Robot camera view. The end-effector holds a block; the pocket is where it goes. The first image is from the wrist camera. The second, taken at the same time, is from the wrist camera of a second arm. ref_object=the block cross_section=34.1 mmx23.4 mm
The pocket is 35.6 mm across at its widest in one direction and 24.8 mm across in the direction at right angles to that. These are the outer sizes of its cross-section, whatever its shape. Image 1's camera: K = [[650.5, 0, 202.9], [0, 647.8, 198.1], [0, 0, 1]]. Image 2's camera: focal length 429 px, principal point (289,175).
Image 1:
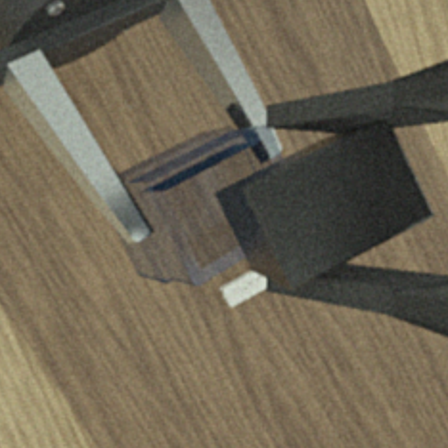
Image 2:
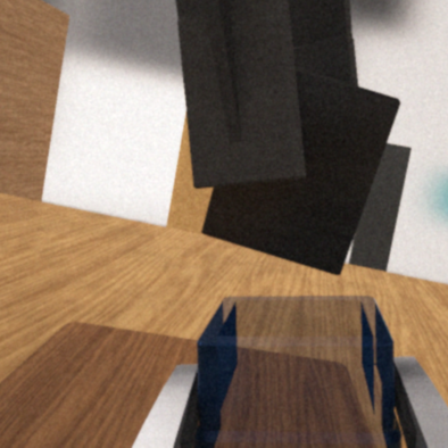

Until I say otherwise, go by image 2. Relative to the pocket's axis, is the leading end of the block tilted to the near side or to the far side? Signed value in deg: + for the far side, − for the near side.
11

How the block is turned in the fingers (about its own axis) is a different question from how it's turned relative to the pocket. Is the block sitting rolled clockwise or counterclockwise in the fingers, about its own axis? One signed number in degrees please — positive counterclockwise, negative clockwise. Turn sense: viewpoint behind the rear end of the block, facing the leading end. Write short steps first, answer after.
Across its leading end, its midline runs from (215,220) to (335,257)
Square in the fingers, that would run from (227,214) to (329,266)
So it's rolled about 26° counterclockwise
=> 26

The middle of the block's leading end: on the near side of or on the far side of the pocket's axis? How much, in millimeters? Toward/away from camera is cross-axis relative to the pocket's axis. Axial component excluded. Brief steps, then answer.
Image 2: leading end at (275,238), pocket at (296,316)
Image 1: leading end at (288,203), pocket at (232,203)
Let g be the gap along the axis, d the offset away from image 2's camera, and s the offset to the right in image 2
s ≈ -5.1 mm
In image 2 it looks 19.3 mm out along the axis: 0.94 g + 0.35 d + 0.01 s = 19.3
In image 1 it looks 0.1 mm across the axis (down is positive): 0.86 d + 0.5 s = 0.1
Solving: g = 19.4 mm, d = 3.1 mm
=> 3.1 mm to the far side
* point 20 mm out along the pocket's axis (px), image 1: (271,203)
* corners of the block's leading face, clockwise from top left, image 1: (216,194), (323,141), (358,213), (253,267)
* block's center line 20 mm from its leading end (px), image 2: (297,166)
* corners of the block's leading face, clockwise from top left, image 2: (224,208), (333,242), (336,275), (204,234)
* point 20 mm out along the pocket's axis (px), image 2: (295,238)
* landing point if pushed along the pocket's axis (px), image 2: (276,312)
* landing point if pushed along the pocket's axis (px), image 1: (250,203)
